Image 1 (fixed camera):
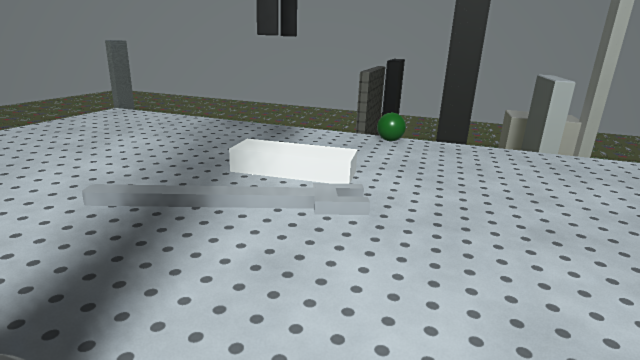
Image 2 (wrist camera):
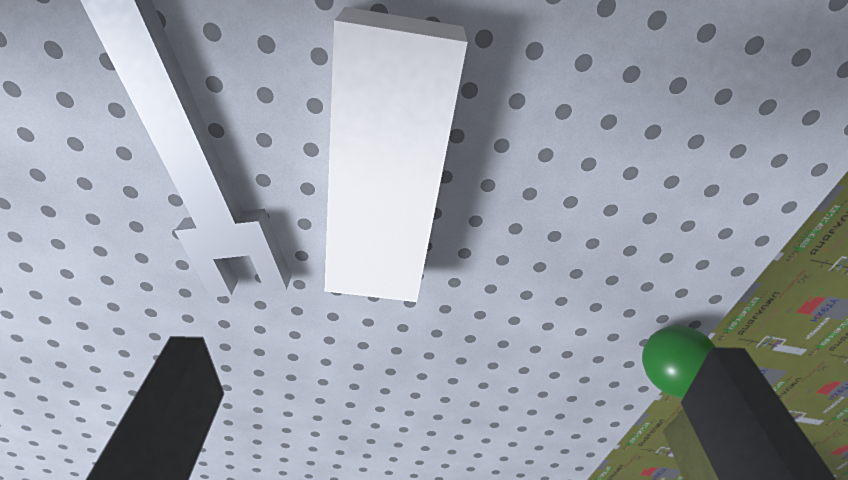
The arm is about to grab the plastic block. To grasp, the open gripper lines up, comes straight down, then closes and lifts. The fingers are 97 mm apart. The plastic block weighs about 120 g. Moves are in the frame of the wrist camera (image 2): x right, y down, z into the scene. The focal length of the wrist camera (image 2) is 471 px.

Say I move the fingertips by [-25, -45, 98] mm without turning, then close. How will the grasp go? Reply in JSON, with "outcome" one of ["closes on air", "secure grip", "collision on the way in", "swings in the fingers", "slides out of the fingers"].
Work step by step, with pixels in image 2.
Open fingertips: [261, 191] and [497, 196]
Their height above the table: 27 mm
Way in: clear.
Between the pads: nothing. They close 3 mm short of it.
Answer: {"outcome": "closes on air"}

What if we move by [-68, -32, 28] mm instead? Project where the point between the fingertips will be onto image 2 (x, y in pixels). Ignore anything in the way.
[189, 217]

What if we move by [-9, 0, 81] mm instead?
[417, 309]

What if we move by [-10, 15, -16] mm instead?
[404, 479]

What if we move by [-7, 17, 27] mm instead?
[420, 406]

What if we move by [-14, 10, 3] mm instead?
[385, 414]

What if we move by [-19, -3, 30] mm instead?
[375, 324]

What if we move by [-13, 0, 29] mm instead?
[400, 338]
